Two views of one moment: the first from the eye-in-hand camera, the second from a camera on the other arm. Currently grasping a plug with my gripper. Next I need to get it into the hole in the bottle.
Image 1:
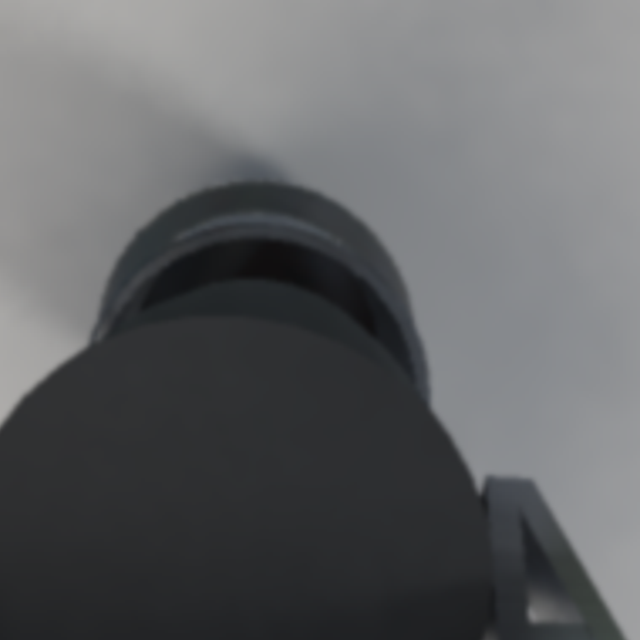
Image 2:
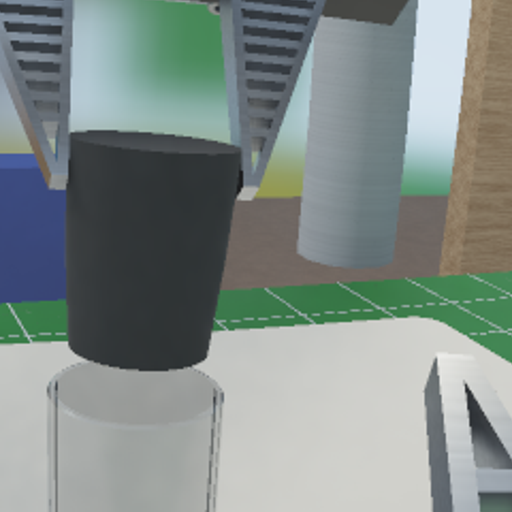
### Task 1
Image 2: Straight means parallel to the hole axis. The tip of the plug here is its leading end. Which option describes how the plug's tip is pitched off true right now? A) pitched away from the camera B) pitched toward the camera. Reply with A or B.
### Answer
B
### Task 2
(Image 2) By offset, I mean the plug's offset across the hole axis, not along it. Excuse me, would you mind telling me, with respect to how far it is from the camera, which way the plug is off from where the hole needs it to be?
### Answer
Too far from the camera
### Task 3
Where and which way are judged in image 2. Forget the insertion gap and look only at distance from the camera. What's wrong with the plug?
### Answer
Too far from the camera.
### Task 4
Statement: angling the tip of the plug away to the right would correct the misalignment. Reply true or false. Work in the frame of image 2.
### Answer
true
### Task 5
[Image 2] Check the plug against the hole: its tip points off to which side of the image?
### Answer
Left
